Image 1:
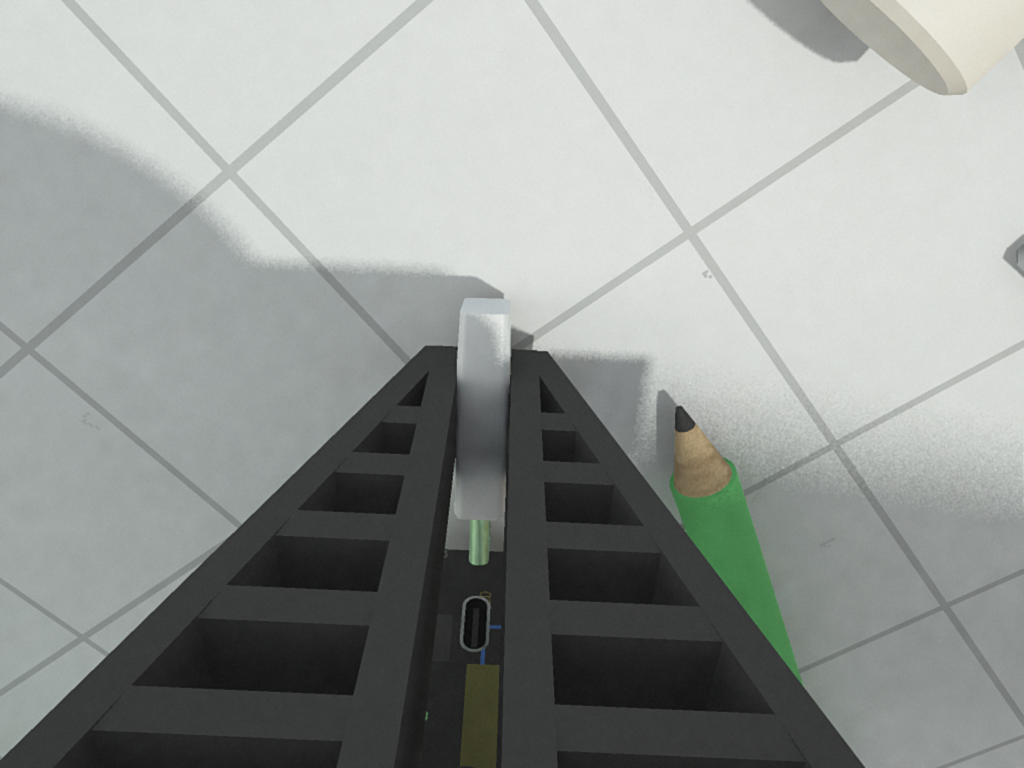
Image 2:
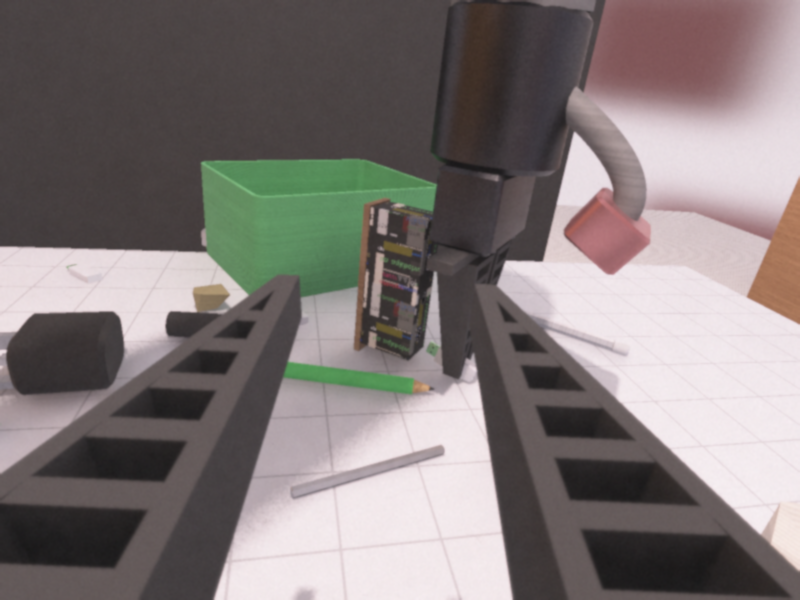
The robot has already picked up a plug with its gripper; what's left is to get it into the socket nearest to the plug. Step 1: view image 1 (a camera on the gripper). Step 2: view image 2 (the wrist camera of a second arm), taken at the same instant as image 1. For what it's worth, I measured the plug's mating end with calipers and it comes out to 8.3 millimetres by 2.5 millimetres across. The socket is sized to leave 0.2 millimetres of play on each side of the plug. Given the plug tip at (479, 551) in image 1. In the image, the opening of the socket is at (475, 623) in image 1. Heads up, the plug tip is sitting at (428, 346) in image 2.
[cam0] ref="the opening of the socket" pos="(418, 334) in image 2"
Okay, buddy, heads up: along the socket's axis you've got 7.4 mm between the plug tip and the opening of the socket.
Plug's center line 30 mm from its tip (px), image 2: (470, 372)
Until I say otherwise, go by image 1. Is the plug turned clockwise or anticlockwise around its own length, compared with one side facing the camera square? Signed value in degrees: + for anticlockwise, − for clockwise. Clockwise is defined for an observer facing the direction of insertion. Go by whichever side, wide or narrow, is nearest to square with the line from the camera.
-2
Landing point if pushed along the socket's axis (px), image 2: (417, 342)
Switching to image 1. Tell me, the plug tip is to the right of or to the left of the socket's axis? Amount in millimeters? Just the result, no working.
Right, 0.2 mm
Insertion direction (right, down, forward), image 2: [-0.87, -0.28, 0.40]
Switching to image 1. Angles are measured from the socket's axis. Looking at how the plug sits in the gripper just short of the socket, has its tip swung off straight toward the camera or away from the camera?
Its tip has swung 15° toward the camera.
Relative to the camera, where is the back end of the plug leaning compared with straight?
Away from the camera
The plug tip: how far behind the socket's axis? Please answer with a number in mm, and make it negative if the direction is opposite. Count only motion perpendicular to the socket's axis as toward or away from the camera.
5.5
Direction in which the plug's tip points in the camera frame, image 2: [-0.83, -0.50, 0.27]
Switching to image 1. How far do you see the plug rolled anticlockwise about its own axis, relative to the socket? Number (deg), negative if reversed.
0
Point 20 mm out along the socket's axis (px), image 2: (448, 345)
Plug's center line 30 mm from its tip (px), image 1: (485, 327)
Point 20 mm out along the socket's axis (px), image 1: (479, 502)
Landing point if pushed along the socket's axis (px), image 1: (478, 592)
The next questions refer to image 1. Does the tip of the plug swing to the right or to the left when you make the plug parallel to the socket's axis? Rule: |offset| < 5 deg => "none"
none
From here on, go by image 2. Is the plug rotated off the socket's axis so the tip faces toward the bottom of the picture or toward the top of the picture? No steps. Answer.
Up
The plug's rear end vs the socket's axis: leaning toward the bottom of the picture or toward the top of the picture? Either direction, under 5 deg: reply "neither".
Down
